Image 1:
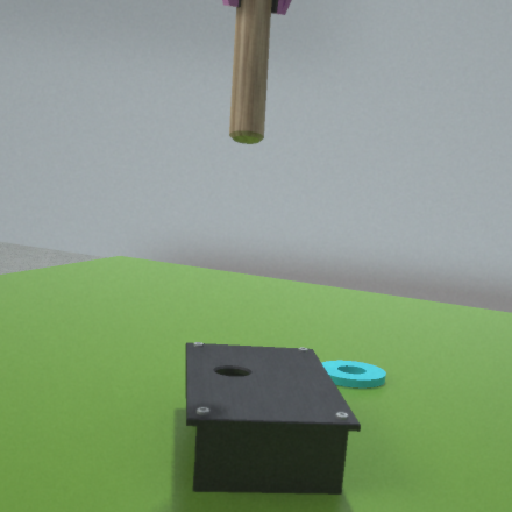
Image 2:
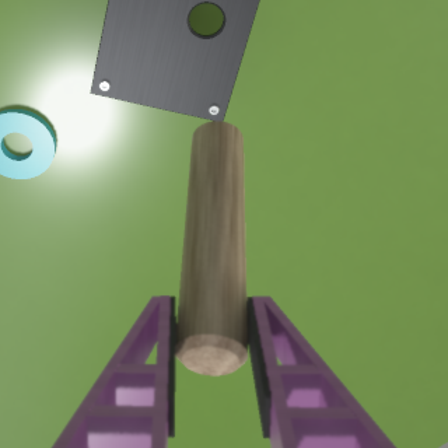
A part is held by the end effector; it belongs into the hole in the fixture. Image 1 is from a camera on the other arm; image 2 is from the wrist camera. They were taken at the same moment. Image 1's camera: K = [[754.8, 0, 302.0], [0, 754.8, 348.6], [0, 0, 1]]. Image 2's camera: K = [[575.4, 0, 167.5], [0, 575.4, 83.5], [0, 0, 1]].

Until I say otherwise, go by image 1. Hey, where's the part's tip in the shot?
(246, 140)

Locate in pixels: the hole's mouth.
(232, 370)

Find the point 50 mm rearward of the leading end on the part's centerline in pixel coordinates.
(253, 8)

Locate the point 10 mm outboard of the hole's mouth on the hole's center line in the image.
(234, 346)

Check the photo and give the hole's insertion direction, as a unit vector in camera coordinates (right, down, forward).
[-0.09, 0.97, 0.24]

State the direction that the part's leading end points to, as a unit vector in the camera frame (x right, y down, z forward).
[-0.05, 1.00, -0.02]

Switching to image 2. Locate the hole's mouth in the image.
(206, 20)

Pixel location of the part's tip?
(217, 136)

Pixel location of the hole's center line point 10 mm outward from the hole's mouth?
(207, 28)

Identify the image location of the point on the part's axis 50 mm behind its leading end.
(212, 317)

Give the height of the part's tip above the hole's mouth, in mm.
89.1 mm

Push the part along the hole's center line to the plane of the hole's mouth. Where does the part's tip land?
(204, 31)

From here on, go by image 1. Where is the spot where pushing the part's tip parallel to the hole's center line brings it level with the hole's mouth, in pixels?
(230, 367)

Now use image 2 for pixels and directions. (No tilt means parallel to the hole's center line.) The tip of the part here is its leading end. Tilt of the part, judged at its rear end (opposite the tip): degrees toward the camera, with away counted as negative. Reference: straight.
-14°

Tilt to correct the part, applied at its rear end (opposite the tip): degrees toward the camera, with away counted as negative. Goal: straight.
14°

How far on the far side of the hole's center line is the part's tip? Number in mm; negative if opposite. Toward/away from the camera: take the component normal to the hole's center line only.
4.5

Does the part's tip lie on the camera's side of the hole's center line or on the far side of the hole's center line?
Far side

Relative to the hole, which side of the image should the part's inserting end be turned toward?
Left

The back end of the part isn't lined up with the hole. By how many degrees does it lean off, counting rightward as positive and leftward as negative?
-6°

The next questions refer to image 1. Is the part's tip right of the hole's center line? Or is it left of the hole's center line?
Left

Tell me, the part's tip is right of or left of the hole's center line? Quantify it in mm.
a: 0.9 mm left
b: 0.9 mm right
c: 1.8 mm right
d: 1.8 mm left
a
